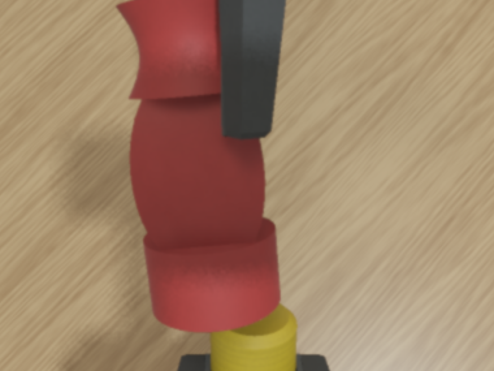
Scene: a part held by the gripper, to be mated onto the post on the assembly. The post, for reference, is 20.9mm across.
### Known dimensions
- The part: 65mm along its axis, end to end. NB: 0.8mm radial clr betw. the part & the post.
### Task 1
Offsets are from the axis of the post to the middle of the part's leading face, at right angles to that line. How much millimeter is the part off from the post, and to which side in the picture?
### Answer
8.6 mm to the left
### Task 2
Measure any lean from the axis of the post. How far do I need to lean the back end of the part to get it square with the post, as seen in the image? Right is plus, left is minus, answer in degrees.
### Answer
5.0°
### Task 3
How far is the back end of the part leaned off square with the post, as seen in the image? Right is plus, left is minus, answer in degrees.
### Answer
-5.0°
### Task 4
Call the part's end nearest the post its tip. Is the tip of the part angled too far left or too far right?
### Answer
Too far right
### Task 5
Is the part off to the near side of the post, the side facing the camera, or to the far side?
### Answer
near
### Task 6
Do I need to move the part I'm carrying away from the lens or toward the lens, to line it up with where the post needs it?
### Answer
I need to move it away from the lens.
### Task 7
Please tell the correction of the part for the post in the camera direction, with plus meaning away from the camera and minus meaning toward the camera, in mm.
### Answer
+2.5 mm
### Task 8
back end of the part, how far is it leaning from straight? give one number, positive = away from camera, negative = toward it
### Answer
+7.0°
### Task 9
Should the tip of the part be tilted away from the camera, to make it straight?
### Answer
Yes
